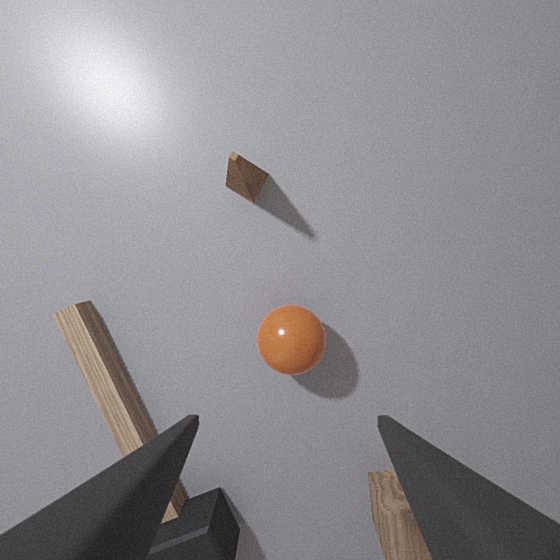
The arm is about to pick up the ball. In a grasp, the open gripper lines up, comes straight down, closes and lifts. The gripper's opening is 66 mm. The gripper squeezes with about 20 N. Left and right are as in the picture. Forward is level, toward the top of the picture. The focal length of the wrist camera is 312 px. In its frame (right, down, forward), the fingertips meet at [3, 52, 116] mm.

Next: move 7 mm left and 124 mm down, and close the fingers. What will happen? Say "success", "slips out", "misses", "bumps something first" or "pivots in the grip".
slips out

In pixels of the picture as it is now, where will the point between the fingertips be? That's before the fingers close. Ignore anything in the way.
[278, 332]

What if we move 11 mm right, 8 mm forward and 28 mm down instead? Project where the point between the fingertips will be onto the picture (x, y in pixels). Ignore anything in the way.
[310, 370]

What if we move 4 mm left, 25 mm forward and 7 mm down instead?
[277, 348]
